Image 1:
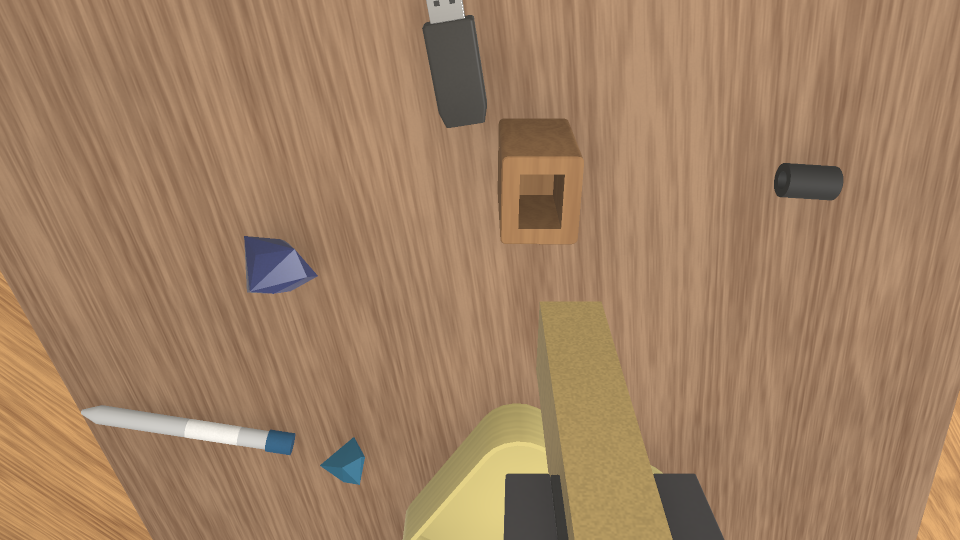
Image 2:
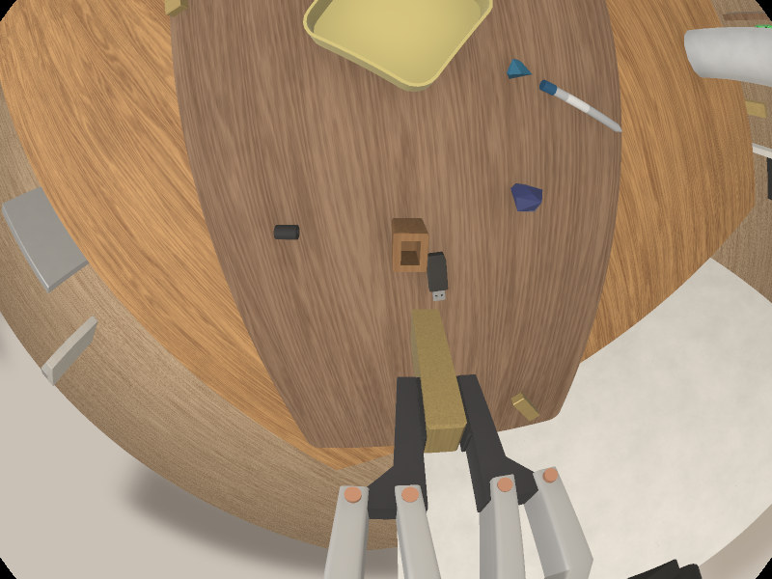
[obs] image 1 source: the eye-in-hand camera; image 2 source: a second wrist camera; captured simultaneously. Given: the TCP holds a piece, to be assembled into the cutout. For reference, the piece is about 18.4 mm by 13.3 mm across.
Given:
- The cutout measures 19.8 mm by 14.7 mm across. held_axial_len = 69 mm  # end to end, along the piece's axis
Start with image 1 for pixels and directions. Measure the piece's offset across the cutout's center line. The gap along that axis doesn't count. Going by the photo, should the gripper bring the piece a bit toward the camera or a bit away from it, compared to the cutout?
A bit away from the camera, 4.4 mm.
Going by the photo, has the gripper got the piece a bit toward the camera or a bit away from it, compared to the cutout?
A bit toward the camera, 4.4 mm.
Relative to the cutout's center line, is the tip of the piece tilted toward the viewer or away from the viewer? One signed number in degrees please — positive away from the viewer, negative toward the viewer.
0
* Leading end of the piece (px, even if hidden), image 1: (567, 333)
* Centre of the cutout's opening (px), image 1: (541, 202)
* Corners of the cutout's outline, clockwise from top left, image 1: (520, 174), (564, 174), (561, 229), (518, 229)
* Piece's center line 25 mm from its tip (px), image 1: (582, 409)
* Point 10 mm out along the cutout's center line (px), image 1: (543, 215)
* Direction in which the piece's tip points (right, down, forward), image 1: [0.00, -0.49, 0.87]
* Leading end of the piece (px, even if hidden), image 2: (423, 322)
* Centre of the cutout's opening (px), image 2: (410, 253)
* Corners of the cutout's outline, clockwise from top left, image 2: (401, 241), (420, 241), (419, 265), (400, 265)
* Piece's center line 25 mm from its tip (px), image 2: (429, 355)
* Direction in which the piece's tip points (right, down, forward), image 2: [0.00, -0.49, 0.87]
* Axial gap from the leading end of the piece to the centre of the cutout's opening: 82.0 mm
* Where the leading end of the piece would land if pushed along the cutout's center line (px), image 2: (411, 258)
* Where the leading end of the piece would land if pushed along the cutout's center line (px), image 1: (538, 190)
